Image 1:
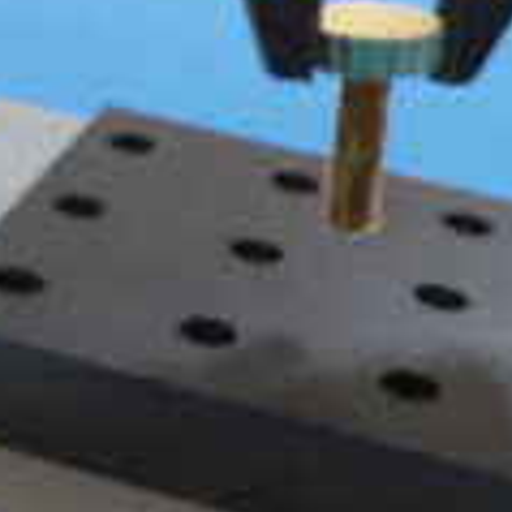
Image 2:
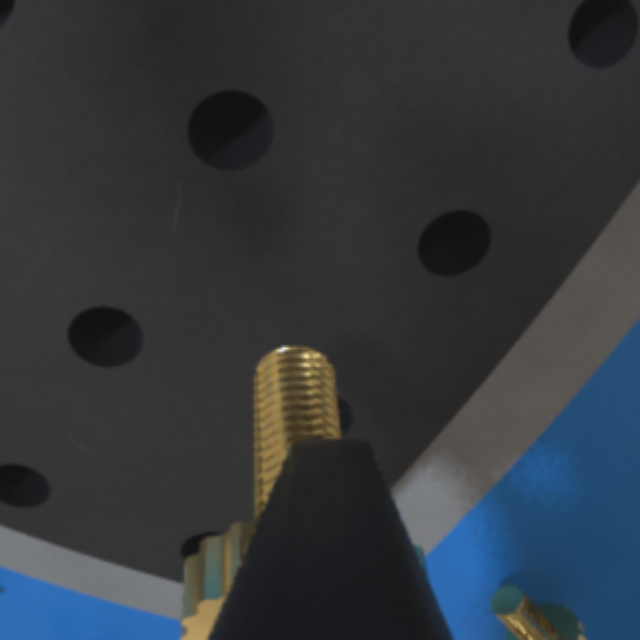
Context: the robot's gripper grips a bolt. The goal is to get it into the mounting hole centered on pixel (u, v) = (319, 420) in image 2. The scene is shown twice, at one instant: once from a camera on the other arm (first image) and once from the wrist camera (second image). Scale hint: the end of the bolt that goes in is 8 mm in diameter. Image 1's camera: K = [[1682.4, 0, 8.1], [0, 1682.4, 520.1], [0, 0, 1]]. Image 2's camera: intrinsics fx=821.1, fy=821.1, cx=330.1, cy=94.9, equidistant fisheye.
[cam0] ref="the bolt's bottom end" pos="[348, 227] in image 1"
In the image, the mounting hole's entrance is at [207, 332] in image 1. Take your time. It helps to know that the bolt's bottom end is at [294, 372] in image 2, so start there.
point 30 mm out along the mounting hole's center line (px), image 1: [245, 139]

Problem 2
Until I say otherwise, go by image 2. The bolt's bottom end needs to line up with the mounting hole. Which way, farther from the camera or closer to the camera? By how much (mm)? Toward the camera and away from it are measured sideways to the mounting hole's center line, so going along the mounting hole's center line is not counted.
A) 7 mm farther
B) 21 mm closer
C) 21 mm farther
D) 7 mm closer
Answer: C

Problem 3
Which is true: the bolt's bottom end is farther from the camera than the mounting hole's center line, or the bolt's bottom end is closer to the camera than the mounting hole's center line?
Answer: closer
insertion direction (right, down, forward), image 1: [-0.10, 0.81, 0.58]
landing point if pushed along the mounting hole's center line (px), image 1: [328, 313]
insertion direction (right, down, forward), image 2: [-0.17, -0.34, 0.92]
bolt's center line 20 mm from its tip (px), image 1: [364, 92]
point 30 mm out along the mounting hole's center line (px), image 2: [366, 607]
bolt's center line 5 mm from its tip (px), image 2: [296, 407]

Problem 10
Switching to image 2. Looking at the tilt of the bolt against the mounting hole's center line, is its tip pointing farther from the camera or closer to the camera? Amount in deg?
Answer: 3° closer

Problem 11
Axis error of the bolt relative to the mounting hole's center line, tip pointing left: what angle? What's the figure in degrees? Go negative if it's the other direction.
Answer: -6

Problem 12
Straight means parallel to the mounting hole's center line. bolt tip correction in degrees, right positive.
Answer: -6
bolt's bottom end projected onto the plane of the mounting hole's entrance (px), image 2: [277, 293]

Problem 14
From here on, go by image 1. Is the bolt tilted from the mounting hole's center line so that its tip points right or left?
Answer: right

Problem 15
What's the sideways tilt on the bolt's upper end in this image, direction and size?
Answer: Left, 6°
